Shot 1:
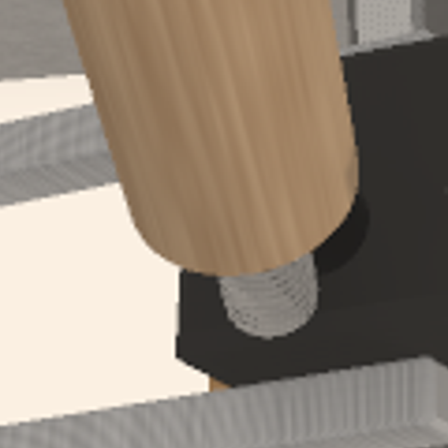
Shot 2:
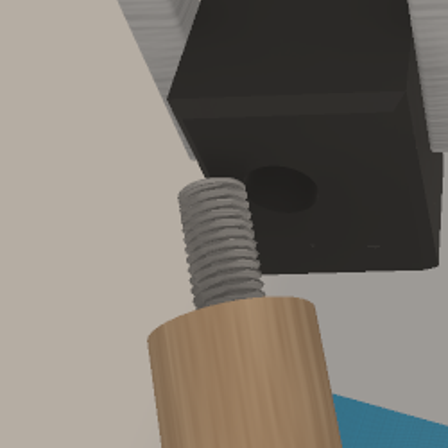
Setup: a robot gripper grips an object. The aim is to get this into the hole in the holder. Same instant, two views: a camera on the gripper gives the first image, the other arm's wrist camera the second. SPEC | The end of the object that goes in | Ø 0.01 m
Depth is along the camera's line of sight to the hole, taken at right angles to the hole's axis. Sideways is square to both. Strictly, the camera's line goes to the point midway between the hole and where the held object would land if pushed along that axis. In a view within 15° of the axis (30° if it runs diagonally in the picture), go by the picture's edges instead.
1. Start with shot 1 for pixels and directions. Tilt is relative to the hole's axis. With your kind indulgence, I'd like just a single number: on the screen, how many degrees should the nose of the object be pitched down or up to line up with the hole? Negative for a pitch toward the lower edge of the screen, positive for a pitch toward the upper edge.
+23°
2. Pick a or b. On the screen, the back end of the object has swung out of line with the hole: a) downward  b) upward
b
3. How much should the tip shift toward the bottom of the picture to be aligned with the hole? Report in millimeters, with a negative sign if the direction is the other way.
-9.4
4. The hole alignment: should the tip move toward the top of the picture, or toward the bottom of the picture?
up
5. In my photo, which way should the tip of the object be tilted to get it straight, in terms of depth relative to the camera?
Toward the camera
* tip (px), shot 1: (273, 300)
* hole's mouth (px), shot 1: (321, 225)
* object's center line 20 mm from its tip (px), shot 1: (245, 187)
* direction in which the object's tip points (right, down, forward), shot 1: [0.01, 0.67, 0.74]
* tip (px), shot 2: (211, 190)
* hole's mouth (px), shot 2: (281, 190)
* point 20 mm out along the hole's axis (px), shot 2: (258, 301)
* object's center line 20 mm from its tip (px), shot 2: (232, 318)
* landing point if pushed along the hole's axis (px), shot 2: (216, 175)
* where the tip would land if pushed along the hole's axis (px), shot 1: (285, 308)
